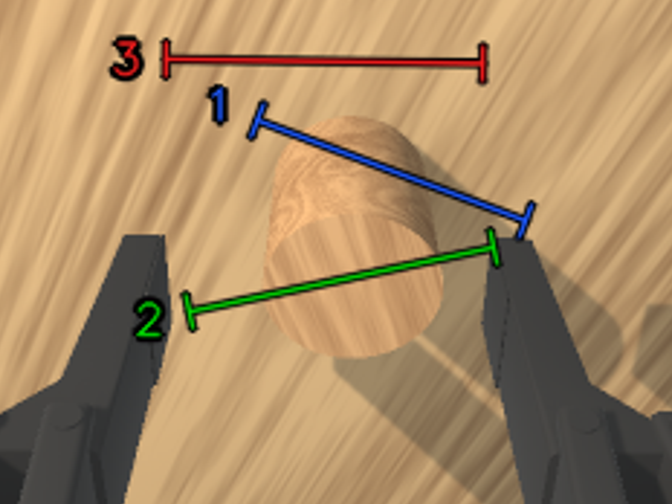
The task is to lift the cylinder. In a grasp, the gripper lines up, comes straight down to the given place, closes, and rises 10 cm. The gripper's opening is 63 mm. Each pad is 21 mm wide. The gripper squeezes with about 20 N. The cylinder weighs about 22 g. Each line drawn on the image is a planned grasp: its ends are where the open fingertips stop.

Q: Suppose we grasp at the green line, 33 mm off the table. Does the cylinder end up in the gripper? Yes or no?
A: Yes
